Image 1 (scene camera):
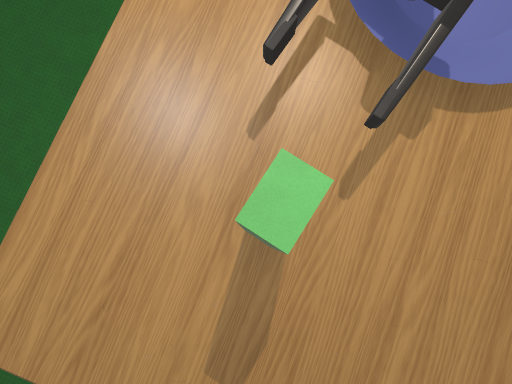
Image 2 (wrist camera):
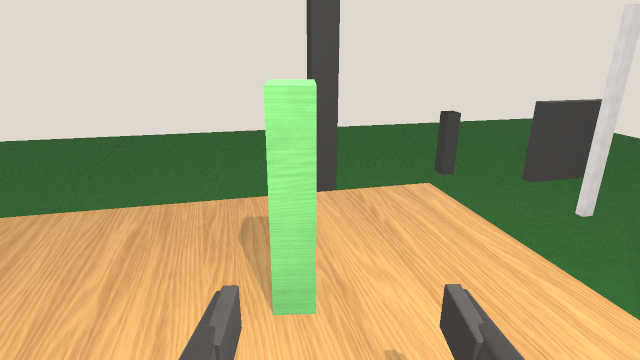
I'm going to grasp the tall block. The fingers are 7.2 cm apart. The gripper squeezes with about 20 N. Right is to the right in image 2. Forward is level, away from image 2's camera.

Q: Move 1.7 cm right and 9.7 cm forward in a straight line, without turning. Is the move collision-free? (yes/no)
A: no
